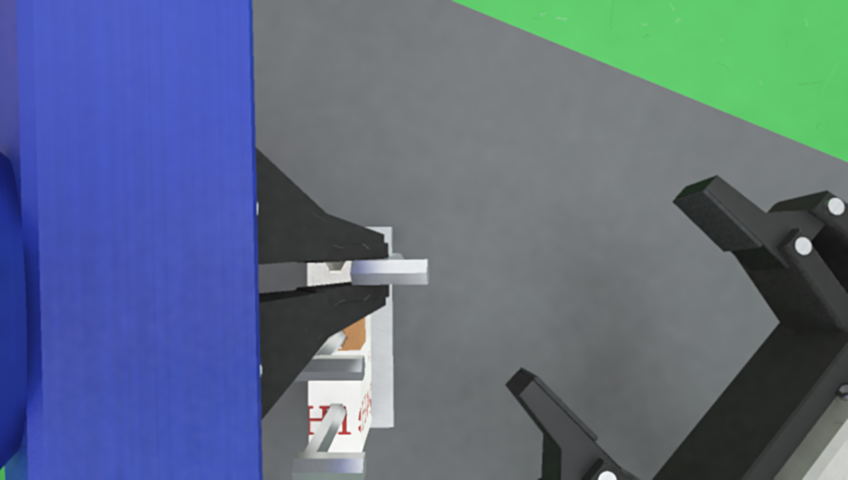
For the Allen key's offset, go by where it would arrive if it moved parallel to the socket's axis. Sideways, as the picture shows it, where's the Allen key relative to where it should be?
Too far right
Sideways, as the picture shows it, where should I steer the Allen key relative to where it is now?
Further left
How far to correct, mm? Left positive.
25.9 mm
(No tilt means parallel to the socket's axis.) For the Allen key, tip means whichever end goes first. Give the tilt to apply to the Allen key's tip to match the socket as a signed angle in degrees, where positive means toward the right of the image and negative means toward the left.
-5.0°
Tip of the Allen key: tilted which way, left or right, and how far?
5.0° to the right
